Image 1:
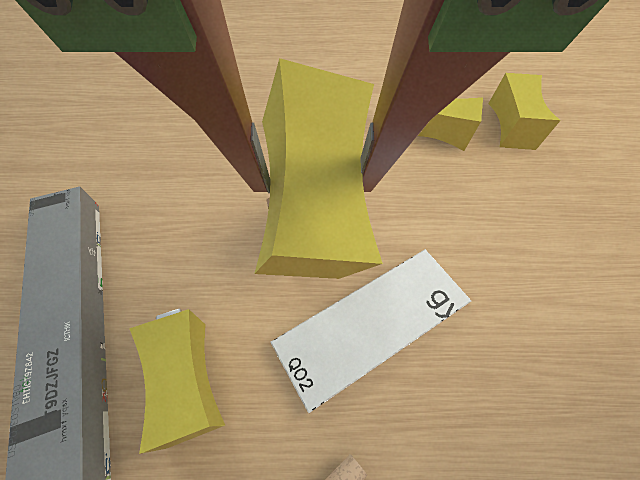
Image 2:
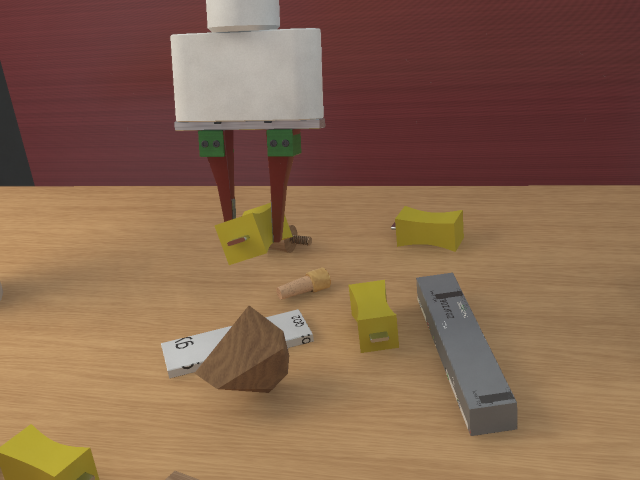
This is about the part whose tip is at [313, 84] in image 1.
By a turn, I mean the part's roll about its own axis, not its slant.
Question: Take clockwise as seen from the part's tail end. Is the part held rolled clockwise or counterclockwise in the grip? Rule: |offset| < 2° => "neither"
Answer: clockwise
